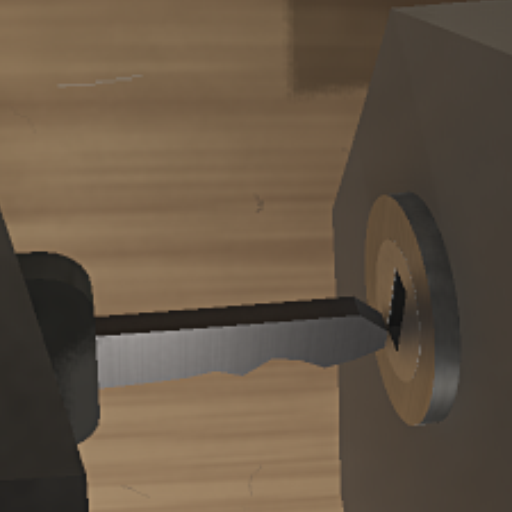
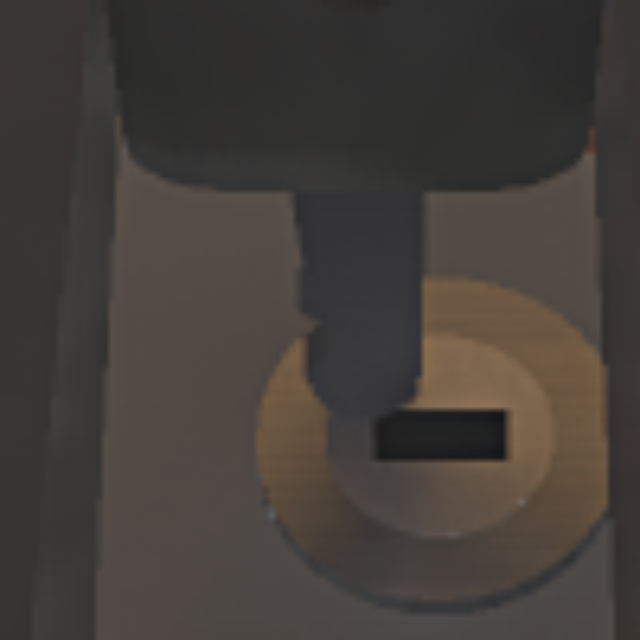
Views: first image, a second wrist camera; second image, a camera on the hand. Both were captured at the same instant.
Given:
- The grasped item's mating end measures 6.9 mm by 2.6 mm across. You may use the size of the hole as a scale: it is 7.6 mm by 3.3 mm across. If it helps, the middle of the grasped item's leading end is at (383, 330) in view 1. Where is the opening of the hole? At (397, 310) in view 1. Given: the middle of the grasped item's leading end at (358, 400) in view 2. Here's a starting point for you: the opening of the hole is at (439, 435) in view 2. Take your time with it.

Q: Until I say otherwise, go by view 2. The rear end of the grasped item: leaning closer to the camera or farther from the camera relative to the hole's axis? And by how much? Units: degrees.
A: 2° farther

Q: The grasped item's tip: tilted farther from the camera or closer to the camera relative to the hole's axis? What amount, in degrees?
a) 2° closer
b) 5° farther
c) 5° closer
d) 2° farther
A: a

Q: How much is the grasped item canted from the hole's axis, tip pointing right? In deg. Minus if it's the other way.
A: -3

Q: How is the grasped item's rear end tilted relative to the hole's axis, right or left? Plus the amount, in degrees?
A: 3° right

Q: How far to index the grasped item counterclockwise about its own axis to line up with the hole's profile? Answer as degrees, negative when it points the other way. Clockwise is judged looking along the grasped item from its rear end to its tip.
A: -1

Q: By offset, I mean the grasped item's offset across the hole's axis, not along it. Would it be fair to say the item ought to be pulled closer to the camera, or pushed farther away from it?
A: pulled
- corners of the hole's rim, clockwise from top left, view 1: (396, 266), (407, 292), (397, 353), (387, 327)
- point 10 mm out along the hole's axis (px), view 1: (289, 325)
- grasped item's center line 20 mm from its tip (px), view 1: (171, 347)
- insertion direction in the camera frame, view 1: [0.99, -0.13, -0.06]
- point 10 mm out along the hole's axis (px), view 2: (435, 361)
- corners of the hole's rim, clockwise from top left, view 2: (373, 409), (507, 409), (507, 461), (371, 461)
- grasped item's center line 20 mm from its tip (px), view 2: (357, 229)
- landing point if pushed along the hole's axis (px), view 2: (358, 401)
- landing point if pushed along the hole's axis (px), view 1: (385, 329)

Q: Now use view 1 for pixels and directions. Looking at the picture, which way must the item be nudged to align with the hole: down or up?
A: Up

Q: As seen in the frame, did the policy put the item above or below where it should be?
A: Below

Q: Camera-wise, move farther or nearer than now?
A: Nearer
